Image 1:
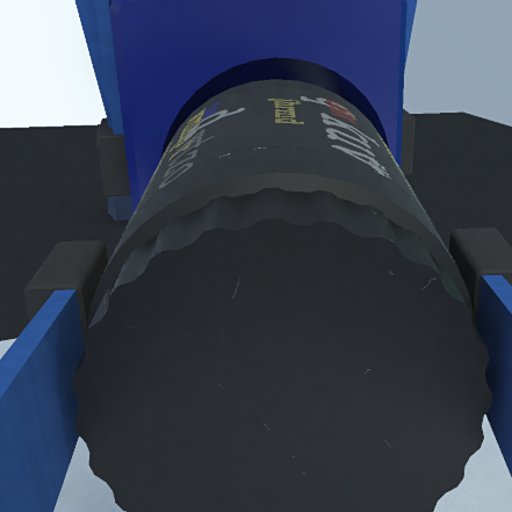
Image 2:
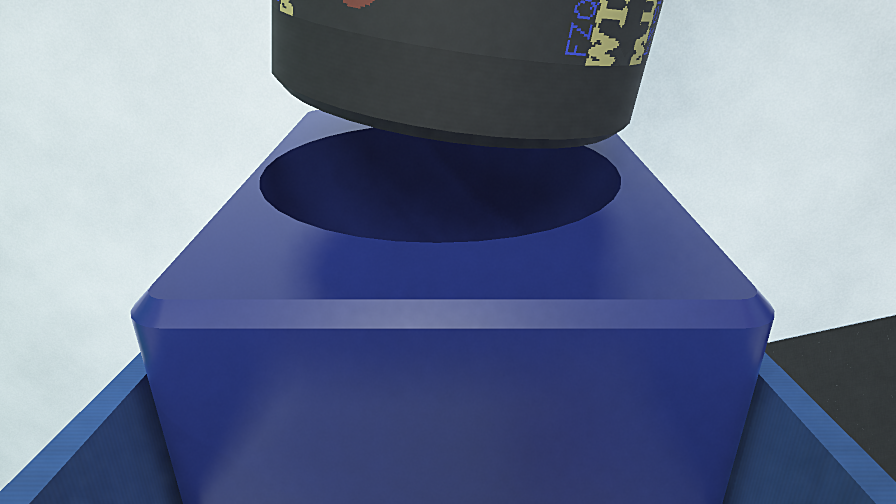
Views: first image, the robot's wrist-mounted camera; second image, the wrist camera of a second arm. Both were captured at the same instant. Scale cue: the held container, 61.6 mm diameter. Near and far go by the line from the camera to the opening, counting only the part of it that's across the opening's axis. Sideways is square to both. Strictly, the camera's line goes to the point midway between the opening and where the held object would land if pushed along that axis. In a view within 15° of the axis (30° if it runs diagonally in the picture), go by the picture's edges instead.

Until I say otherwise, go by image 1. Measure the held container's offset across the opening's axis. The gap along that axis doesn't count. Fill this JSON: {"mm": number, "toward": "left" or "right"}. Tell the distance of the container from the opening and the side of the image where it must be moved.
{"mm": 2.5, "toward": "right"}

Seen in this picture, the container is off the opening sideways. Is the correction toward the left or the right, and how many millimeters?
Toward the right, 2.5 mm

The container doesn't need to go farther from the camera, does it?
No, it doesn't.

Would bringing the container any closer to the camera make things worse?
No

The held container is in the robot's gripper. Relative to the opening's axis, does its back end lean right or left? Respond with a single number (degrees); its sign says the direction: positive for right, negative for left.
-7

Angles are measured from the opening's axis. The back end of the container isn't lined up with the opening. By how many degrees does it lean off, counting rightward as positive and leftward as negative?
-7°

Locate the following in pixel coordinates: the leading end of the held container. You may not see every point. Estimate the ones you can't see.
[277, 197]

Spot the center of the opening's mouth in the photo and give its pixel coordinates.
[278, 176]

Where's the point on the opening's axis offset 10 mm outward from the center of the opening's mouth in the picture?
[284, 187]

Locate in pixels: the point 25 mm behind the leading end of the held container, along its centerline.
[279, 233]

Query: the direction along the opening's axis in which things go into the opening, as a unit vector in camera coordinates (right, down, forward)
[-0.18, -0.38, 0.91]

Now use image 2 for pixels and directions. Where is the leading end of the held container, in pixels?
[452, 96]

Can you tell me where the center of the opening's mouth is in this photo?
[441, 167]

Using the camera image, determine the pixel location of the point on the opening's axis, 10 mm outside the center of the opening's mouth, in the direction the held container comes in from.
[440, 112]

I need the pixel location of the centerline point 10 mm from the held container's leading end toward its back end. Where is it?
[460, 37]

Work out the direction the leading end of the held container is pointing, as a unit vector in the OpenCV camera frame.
[-0.14, 0.89, 0.44]

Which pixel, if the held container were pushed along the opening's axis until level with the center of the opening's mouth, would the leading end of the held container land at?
[452, 164]

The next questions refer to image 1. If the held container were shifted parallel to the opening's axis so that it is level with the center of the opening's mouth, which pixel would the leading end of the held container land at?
[271, 182]
